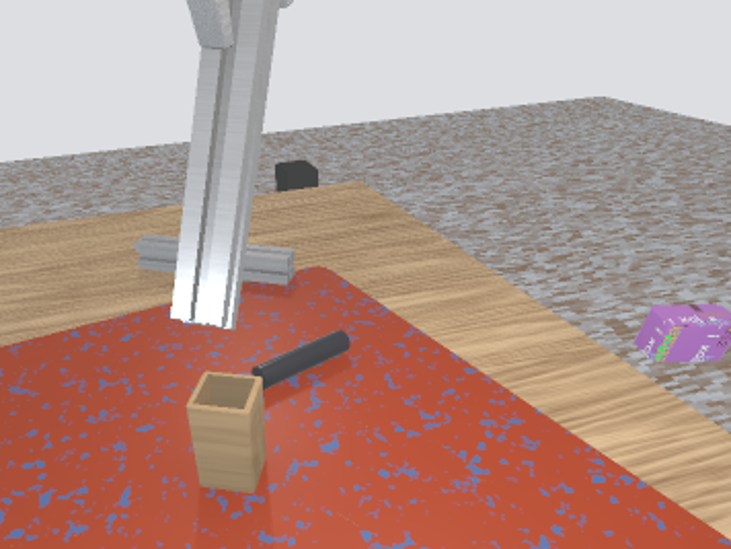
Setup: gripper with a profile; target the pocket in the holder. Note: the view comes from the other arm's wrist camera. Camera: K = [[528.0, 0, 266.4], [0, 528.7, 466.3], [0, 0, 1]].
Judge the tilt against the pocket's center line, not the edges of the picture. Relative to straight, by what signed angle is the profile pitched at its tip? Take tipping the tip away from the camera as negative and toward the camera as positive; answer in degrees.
+32°
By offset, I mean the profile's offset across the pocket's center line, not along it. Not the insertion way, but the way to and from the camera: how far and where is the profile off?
4.0 mm too far from the camera
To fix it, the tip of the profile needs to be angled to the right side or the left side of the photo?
It needs to be angled to the right side.
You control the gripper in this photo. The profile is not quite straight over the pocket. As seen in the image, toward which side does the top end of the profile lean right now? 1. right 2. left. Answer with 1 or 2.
1
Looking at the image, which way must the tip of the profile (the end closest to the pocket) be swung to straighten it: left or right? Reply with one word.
right
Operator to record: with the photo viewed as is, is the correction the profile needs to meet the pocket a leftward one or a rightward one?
Rightward
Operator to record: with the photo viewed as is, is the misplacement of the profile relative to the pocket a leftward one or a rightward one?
Leftward
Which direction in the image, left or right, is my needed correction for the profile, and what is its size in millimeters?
Right, 5.3 mm
